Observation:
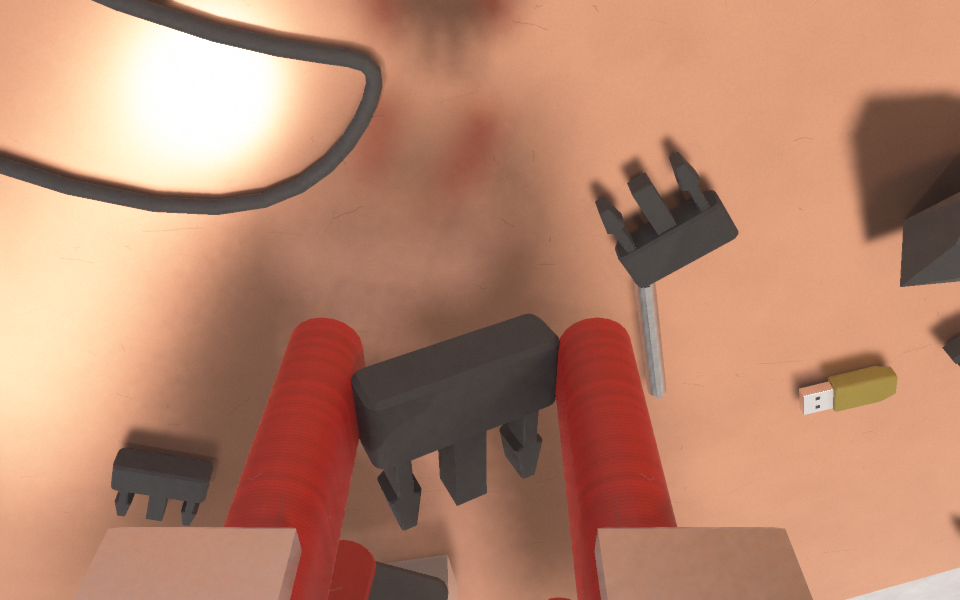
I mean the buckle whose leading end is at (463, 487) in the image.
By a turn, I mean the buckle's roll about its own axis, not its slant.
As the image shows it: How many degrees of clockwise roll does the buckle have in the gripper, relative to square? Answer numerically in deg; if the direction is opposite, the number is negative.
-28

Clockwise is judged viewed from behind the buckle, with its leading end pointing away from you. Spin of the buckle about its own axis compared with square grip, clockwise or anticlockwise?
anticlockwise

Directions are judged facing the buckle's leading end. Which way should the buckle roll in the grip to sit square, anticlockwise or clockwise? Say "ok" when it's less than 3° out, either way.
anticlockwise

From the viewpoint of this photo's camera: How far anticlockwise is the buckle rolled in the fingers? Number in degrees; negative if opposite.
28
